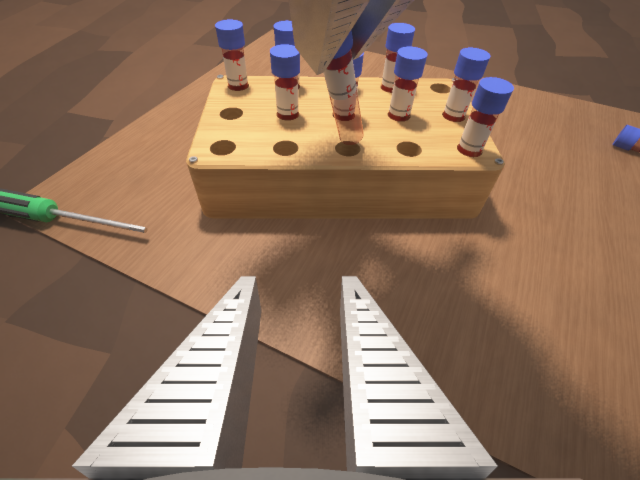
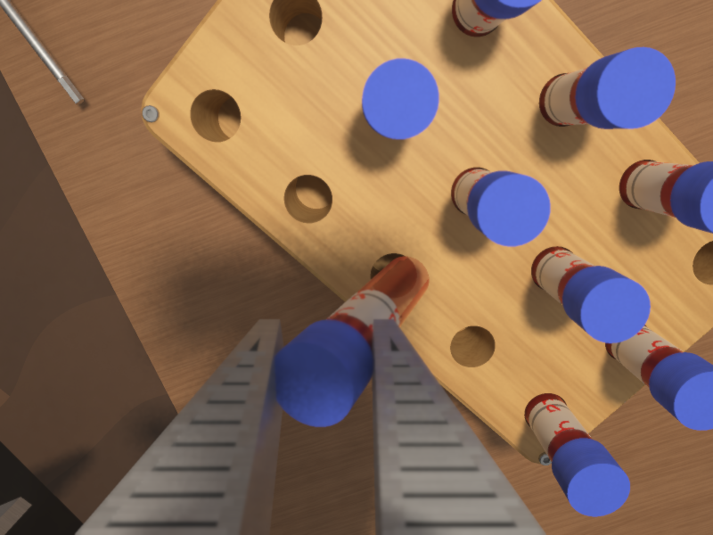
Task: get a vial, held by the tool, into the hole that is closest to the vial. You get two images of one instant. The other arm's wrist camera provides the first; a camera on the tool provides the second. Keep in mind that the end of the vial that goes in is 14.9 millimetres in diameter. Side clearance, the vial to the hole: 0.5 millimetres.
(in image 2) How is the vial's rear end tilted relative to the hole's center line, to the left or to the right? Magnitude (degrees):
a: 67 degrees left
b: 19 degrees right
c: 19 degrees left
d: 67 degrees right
c
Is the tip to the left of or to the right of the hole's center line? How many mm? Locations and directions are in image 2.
right, 4 mm
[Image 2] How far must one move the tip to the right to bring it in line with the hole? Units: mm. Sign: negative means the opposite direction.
-4
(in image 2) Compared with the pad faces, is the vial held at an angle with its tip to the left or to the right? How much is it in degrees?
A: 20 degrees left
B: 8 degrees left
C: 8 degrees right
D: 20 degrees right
D
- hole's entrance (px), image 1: [347, 148]
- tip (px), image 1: [351, 136]
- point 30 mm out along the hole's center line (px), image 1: [352, 103]
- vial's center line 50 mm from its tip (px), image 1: [338, 68]
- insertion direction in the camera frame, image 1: [-0.02, 0.64, 0.77]
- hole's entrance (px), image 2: [393, 275]
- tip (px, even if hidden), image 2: [407, 277]
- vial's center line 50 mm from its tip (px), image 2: [354, 336]
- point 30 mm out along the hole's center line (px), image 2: [401, 304]
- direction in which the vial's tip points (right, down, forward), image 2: [0.34, -0.26, 0.90]
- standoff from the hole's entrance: 6 mm
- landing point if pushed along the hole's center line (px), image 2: [405, 272]
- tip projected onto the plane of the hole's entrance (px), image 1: [350, 145]
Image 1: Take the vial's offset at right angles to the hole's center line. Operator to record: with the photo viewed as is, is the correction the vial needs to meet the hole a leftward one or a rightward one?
Leftward
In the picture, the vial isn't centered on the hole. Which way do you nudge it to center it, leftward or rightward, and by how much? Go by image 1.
Leftward, 2 mm
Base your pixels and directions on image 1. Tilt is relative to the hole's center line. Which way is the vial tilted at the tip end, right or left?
Right
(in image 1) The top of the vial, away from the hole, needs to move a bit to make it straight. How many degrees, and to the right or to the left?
12° to the right
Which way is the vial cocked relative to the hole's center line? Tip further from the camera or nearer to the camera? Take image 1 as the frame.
further
